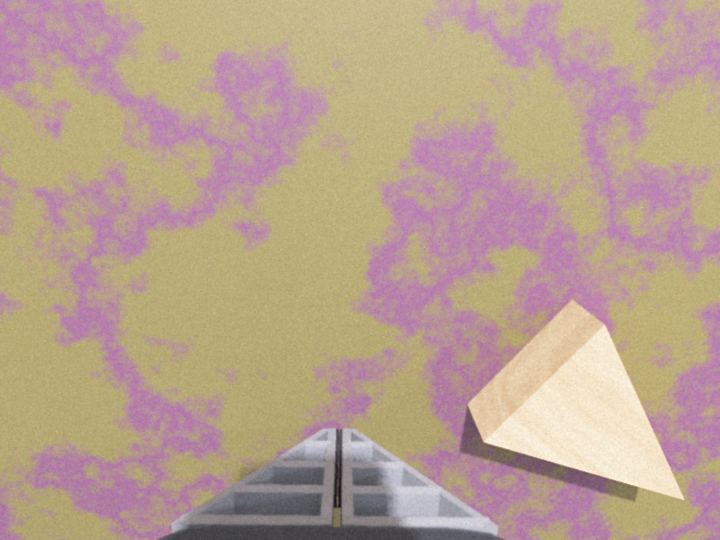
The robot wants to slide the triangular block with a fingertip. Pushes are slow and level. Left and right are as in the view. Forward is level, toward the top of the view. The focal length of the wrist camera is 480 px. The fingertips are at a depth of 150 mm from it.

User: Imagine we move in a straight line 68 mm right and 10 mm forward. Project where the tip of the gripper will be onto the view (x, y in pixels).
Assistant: (558, 410)

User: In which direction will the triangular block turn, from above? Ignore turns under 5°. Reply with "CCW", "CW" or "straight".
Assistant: straight

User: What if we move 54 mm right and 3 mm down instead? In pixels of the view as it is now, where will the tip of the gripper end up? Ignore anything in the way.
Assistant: (508, 433)
